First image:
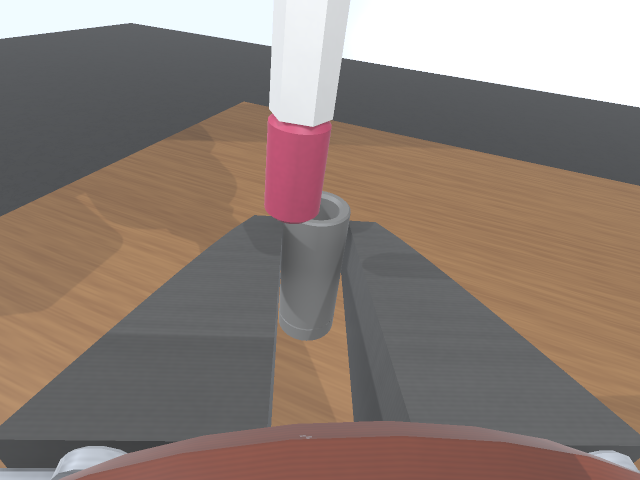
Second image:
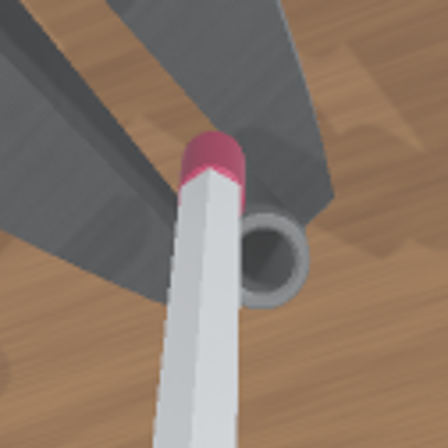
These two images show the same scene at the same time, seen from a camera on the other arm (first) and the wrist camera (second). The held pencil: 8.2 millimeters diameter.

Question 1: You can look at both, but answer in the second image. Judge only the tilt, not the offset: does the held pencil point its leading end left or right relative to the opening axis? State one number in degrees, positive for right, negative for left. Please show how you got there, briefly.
Leading end at x=213, y=163
50 mm back along its center line: x=203, y=325
If it were straight, that would be at x=223, y=325
The difference has a component of 19.6 px left
At about 9.78 px/mm, that's 19.6 / 9.78 = 2.0 mm
Its tail end leans asin(2.0 / 50) = 2° that way, so its leading end points right
So: 2
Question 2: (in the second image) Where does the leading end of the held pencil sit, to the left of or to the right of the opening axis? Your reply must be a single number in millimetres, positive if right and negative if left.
-5.4
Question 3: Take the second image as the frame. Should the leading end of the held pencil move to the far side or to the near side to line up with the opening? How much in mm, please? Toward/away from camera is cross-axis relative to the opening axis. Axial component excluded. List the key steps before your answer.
The second image: leading end at x=213, y=163, opening at x=263, y=263
The first image: leading end at x=291, y=212, opening at x=317, y=205
Let g be the gap along the axis, d the offset away from the second image's camera, and s the offset to the right in the second image
s ≈ -5.4 mm
In the second image it looks -12.7 mm out along the axis: 0.36 g + 0.93 d + 0.03 s = -12.7
In the first image it looks -1.3 mm out along the axis: 0.86 g + 0.44 d + 0.26 s = -1.3
Solving: g = 8.8 mm, d = -16.9 mm
So: far side, 16.9 mm
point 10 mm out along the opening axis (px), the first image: x=322, y=159
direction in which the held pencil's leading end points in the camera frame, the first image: [-0.12, 0.78, 0.61]
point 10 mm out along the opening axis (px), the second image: x=266, y=292
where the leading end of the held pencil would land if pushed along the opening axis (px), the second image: x=212, y=141
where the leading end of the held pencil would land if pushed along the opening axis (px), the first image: x=288, y=257
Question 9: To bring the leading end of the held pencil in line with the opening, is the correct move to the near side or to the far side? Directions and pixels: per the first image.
far side
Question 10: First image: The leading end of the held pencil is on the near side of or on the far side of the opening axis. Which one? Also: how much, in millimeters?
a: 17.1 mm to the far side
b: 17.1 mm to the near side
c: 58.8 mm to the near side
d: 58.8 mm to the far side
b
